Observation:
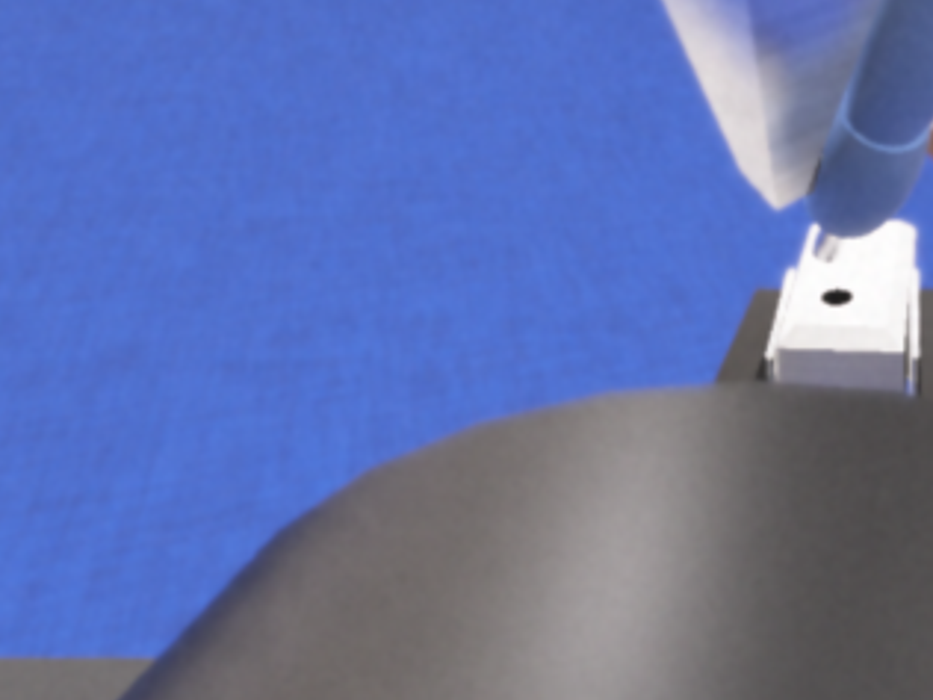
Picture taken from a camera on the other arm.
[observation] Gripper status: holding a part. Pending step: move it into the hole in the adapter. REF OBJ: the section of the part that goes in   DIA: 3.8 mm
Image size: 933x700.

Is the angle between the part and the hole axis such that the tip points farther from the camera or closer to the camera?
farther

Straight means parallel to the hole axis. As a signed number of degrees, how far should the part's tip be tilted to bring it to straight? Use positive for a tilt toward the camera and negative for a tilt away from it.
+27°

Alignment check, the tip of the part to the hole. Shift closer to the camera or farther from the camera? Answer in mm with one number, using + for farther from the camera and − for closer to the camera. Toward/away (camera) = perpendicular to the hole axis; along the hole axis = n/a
0.4

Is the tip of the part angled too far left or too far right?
Too far left

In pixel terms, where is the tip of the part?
(825,251)

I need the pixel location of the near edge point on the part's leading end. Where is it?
(823,264)

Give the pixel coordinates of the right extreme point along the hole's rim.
(854,295)

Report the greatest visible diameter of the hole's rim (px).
35 px

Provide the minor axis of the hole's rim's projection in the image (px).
19 px

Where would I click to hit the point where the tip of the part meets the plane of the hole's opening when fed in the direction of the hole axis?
(827,299)
